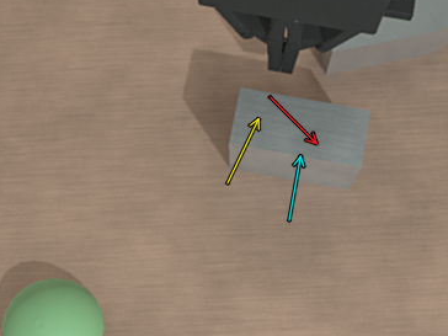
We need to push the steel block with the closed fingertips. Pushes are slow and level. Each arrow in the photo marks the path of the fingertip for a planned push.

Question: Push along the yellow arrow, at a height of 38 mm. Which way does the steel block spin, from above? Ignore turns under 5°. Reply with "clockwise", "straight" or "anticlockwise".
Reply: clockwise
